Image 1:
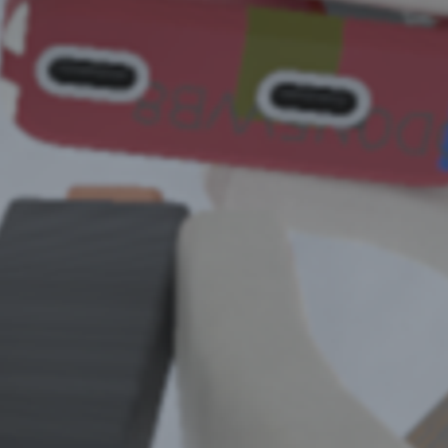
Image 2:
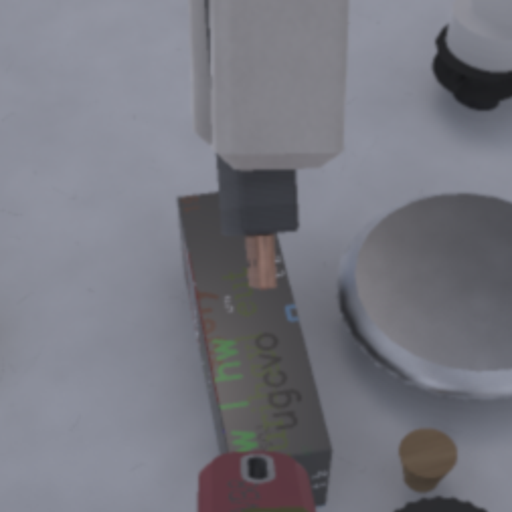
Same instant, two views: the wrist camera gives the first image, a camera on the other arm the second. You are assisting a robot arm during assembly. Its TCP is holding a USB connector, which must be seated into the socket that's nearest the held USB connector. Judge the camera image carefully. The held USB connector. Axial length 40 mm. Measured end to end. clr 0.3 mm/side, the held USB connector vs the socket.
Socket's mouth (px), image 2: (257, 468)

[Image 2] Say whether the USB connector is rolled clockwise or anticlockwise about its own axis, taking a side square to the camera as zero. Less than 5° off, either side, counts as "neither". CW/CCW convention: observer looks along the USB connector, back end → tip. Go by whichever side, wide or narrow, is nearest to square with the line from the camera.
Anticlockwise

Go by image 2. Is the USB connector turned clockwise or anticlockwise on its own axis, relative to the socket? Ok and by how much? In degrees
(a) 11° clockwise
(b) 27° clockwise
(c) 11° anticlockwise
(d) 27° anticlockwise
c

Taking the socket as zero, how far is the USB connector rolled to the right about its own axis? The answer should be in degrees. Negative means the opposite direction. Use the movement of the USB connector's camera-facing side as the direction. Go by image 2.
11

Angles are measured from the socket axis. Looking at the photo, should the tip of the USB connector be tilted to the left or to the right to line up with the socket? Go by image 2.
To the left.
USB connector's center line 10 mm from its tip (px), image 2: (257, 210)
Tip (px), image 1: (115, 197)
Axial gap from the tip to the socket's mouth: 27.6 mm
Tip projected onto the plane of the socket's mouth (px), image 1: (109, 69)

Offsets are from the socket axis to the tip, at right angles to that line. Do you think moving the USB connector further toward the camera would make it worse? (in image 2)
Yes
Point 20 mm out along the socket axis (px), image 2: (257, 338)
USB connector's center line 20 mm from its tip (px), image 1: (72, 325)
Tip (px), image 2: (262, 287)
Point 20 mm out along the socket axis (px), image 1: (95, 163)
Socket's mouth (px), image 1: (92, 73)

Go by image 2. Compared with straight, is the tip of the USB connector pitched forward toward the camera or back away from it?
The tip is pitched forward toward the camera.

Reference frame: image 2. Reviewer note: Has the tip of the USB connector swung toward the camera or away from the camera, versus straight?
The tip has swung 10° toward the camera.
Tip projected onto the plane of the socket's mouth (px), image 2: (262, 472)

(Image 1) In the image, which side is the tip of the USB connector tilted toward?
Right

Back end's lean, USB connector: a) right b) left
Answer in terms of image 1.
b
